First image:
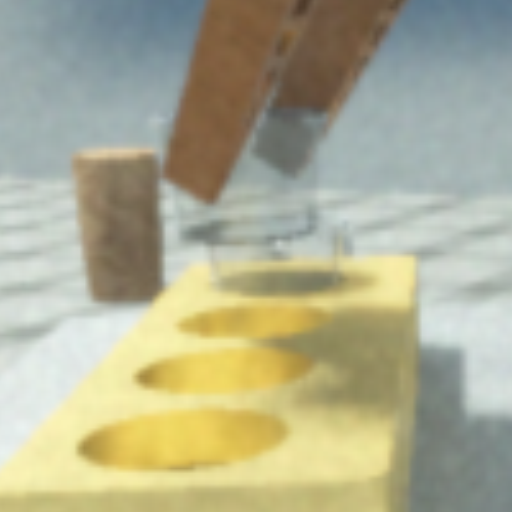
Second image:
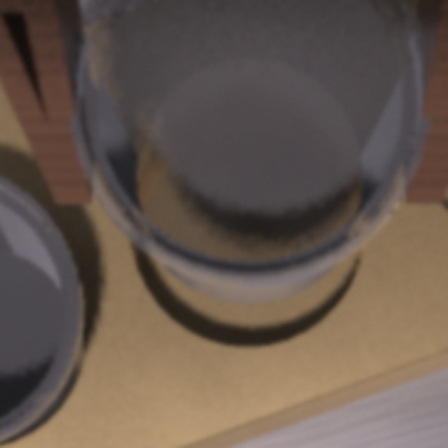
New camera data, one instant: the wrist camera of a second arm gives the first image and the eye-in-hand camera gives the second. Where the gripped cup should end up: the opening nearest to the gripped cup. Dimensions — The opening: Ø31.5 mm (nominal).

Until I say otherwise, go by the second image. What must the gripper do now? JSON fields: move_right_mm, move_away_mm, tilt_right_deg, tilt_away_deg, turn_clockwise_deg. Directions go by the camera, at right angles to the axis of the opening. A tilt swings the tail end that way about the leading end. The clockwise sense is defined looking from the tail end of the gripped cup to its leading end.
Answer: {"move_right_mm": -0.2, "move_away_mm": 0.1, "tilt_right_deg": 0, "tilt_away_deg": 0, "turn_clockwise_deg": 0}
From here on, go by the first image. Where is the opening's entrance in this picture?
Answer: (254, 320)
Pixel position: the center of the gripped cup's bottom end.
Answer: (247, 232)
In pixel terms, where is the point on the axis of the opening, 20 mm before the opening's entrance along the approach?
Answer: (247, 221)
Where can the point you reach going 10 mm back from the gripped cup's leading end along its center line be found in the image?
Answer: (244, 182)
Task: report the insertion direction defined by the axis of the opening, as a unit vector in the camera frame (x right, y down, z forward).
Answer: [0.03, 0.97, 0.25]
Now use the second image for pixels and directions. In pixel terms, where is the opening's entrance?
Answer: (248, 226)
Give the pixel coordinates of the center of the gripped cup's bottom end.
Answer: (249, 180)
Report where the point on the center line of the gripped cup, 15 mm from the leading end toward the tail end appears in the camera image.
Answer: (249, 128)
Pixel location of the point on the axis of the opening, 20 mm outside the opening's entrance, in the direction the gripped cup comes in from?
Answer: (247, 172)
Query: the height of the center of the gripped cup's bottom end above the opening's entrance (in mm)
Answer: 18 mm
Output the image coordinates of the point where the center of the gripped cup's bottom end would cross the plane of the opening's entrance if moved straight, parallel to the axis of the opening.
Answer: (249, 226)
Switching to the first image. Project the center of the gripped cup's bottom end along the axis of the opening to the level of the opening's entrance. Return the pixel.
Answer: (253, 320)
